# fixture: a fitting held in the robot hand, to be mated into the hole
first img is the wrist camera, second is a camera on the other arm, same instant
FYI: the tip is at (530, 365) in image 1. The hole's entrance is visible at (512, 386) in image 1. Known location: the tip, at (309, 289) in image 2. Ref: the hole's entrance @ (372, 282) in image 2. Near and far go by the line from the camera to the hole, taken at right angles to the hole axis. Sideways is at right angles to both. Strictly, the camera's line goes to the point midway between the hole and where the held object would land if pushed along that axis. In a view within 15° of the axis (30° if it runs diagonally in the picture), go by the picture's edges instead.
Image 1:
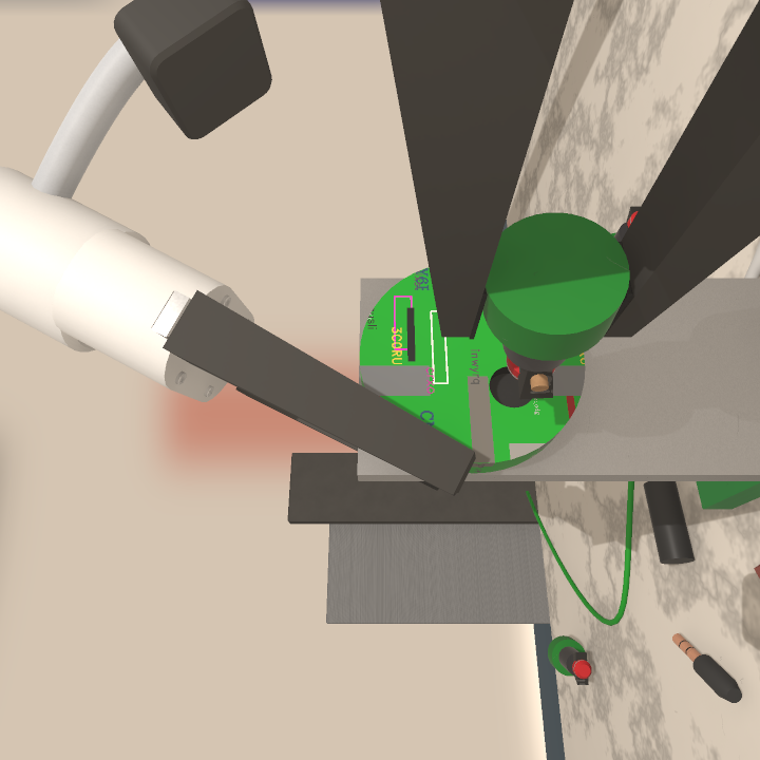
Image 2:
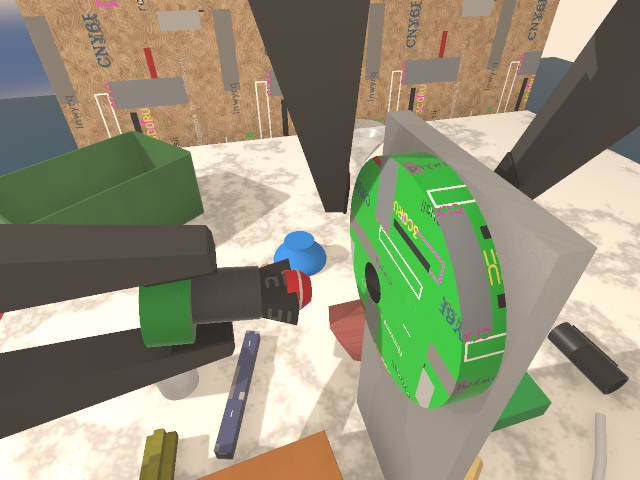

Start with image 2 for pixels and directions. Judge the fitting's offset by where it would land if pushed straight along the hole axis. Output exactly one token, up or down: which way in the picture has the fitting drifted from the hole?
up

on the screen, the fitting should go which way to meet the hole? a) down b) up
a

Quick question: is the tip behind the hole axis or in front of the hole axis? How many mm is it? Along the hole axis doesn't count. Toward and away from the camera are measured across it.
Behind, 3 mm

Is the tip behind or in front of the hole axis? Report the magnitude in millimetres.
Behind, 3 mm

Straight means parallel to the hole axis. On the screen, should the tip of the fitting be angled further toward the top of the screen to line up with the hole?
Yes

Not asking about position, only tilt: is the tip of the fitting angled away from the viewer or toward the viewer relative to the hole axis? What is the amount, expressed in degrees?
Away, 4°

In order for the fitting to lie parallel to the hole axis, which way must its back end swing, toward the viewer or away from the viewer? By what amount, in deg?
Away, 4°

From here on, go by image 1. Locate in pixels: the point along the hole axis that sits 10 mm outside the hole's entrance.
(518, 374)

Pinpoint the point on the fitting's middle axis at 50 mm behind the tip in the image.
(552, 282)

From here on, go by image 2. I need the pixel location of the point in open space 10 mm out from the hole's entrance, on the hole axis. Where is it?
(347, 287)

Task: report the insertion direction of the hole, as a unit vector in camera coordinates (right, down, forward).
[0.97, -0.17, 0.20]

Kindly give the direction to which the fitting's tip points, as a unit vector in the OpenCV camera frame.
[0.97, -0.03, 0.25]

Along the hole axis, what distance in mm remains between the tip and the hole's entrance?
24 mm

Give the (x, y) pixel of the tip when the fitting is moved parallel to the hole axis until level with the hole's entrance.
(369, 277)

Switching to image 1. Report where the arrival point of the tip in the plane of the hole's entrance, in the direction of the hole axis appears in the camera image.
(513, 395)

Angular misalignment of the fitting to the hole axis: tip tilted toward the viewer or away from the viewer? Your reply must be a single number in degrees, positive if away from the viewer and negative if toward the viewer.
6

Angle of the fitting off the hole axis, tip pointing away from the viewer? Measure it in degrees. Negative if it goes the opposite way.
6
